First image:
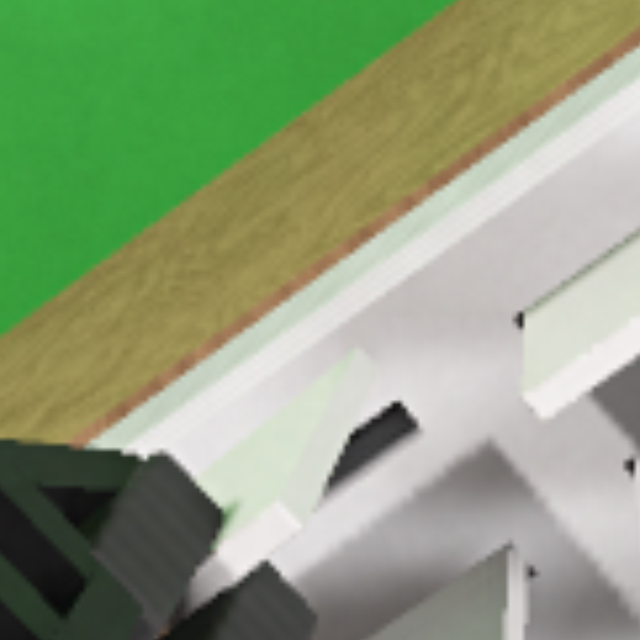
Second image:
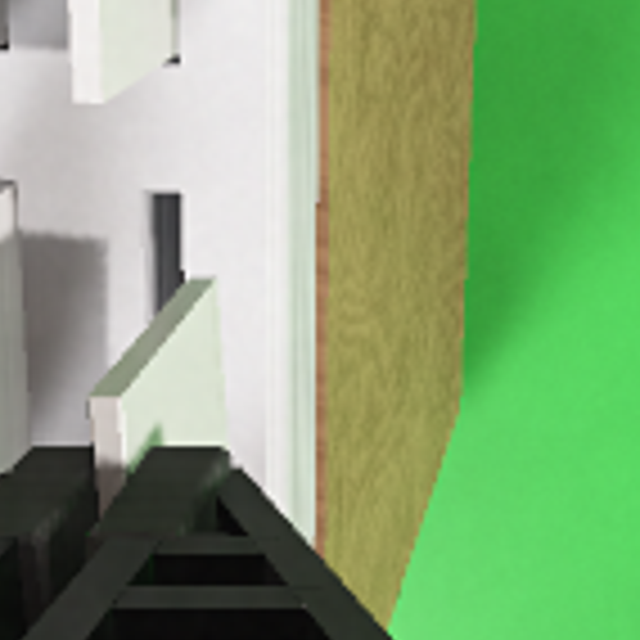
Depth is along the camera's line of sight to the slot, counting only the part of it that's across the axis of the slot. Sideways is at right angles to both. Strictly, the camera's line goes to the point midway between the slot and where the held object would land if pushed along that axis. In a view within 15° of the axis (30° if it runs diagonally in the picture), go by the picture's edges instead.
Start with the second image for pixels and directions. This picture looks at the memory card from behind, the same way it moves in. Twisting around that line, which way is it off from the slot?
Counterclockwise.
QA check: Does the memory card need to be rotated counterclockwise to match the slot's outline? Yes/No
No
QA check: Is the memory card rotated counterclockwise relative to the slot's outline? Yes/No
Yes
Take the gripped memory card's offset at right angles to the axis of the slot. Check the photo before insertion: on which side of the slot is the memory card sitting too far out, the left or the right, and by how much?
The right, 6.1 mm
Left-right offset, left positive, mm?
-6.1 mm
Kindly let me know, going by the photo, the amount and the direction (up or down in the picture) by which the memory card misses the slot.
Down, 3.7 mm
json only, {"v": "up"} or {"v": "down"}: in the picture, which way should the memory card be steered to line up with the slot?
{"v": "up"}
